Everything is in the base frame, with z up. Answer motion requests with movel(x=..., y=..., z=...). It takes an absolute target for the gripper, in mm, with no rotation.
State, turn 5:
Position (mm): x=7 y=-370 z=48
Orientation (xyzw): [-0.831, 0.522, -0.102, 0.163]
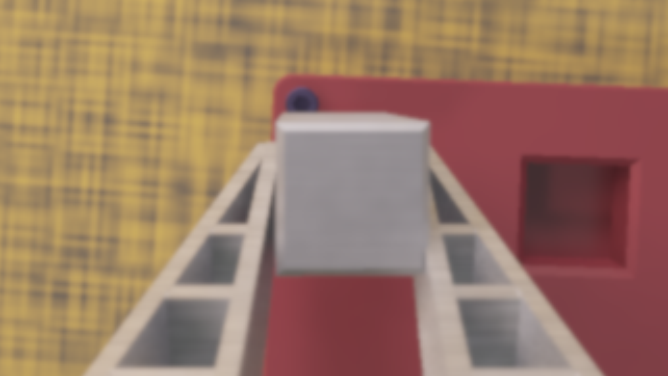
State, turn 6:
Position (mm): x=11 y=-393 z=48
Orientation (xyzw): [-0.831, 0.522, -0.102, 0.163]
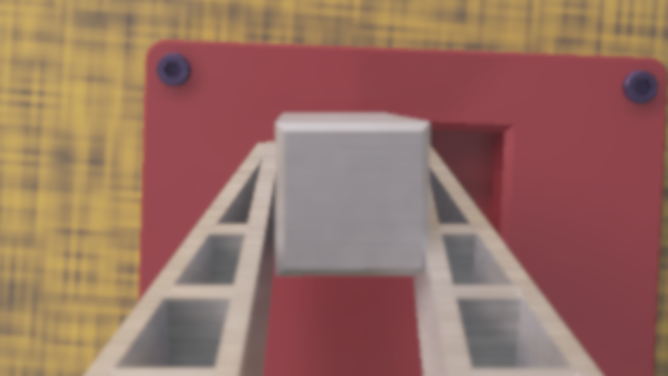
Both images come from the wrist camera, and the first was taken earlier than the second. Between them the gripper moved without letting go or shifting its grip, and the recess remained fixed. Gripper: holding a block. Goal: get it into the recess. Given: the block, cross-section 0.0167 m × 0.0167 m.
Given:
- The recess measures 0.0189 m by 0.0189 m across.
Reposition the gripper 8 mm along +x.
movel(x=19, y=-393, z=48)
